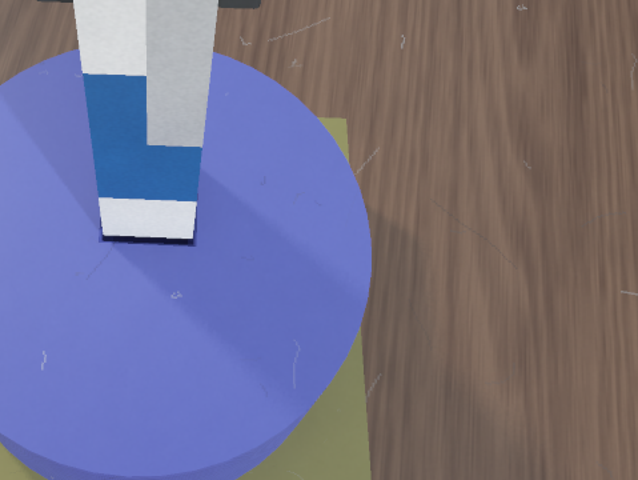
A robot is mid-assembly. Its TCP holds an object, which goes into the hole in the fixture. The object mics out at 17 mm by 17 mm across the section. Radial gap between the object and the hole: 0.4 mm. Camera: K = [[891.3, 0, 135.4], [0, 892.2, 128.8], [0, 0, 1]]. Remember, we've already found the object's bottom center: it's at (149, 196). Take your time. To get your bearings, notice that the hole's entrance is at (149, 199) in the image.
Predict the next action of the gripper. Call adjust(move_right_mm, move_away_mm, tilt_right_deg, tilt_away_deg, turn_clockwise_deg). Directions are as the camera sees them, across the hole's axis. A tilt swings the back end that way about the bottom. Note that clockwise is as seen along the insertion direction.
adjust(0.0, 0.0, 0, 0, 0)
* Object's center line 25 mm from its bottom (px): (149, 135)
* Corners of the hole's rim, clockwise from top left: (107, 157), (195, 161), (193, 243), (101, 239)
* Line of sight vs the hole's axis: 24°
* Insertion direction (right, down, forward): [0.01, 0.48, 0.88]
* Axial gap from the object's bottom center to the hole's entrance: 1.8 mm
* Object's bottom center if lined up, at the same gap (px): (149, 195)
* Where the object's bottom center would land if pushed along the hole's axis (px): (149, 199)
